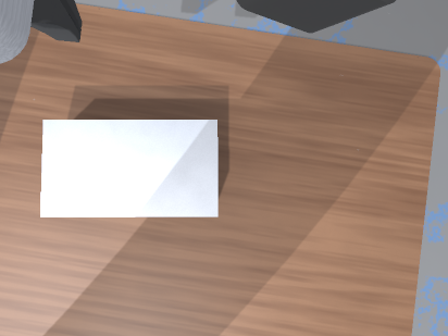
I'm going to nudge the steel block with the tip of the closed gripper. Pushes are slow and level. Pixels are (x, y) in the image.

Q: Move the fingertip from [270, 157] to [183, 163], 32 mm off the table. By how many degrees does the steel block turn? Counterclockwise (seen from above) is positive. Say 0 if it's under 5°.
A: 0
